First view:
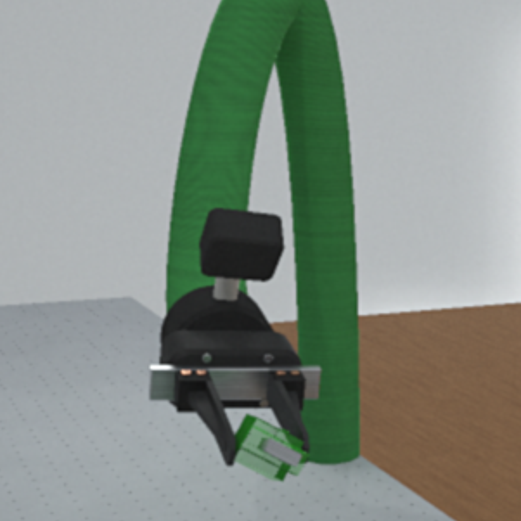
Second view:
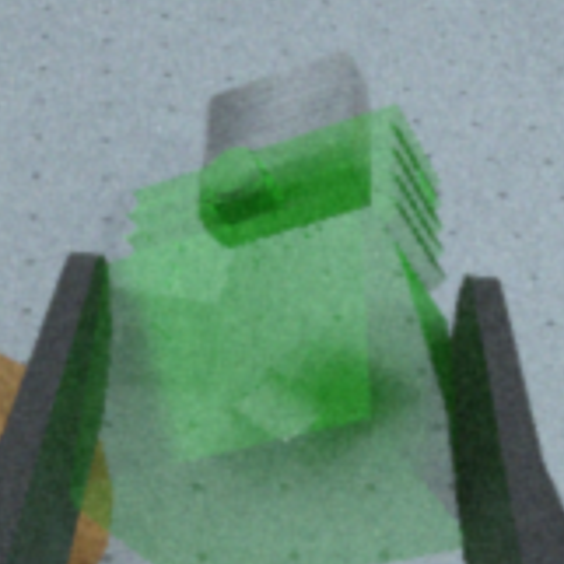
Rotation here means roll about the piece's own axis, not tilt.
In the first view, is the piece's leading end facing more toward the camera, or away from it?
Toward

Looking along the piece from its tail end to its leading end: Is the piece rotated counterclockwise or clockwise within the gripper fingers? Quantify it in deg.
Counterclockwise, 29°

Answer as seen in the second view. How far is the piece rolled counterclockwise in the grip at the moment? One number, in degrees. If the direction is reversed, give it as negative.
+29

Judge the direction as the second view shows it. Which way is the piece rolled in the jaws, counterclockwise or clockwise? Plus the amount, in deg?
Counterclockwise, 29°
